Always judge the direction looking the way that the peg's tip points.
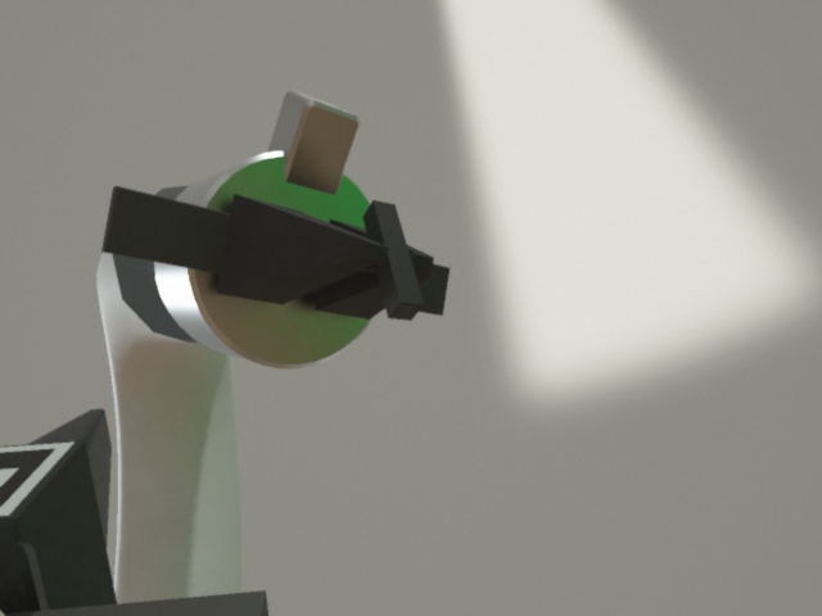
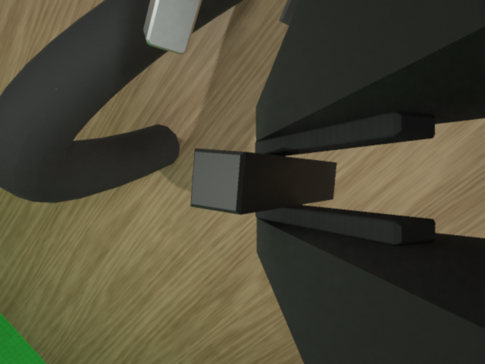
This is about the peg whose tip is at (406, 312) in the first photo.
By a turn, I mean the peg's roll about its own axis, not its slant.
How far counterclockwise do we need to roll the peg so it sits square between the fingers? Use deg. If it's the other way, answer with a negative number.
5.9

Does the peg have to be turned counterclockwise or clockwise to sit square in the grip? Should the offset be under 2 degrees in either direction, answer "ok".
Counterclockwise
